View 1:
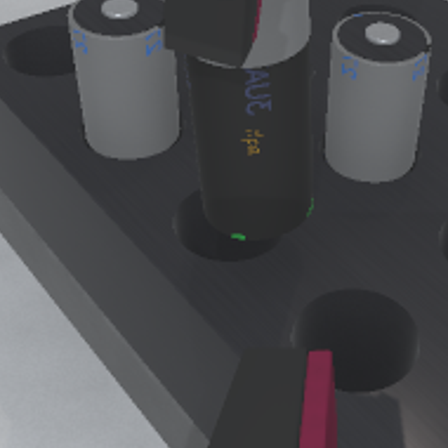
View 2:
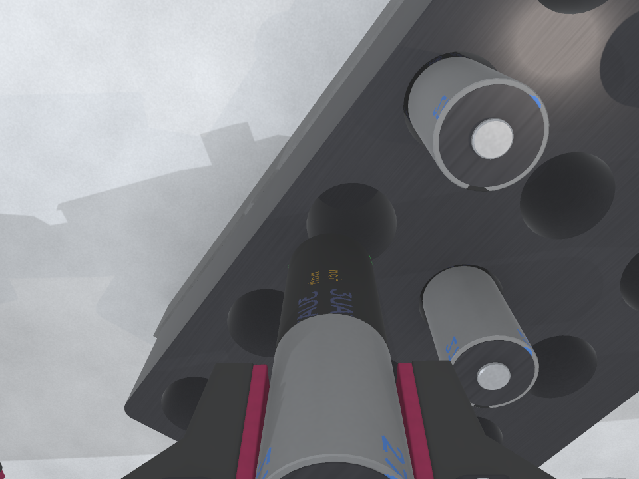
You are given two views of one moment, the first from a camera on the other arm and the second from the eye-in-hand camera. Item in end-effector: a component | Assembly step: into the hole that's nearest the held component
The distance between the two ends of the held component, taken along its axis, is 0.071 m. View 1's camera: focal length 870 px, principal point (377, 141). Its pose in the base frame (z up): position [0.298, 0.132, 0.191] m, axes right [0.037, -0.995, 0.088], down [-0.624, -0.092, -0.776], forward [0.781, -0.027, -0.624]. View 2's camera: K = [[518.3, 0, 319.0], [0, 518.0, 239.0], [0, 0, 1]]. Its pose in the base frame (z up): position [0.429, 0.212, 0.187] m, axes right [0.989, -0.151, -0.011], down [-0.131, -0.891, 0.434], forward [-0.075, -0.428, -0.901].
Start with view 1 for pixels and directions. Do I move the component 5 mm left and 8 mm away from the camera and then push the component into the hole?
No. Swing the component's tail end 3.2° right, pivoting on its leading end. Then make that move, and guide it straight in.
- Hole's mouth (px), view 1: (231, 219)
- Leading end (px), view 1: (258, 203)
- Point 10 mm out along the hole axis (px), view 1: (230, 183)
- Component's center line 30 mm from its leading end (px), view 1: (249, 73)
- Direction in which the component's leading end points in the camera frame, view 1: [-0.03, 0.79, 0.62]
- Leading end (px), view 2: (330, 271)
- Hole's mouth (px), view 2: (351, 225)
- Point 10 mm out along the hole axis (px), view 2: (353, 242)
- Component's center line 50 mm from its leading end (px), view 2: (333, 410)
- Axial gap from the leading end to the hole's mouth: 12 mm
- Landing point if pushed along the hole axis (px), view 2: (330, 250)
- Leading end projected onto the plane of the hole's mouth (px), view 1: (258, 245)
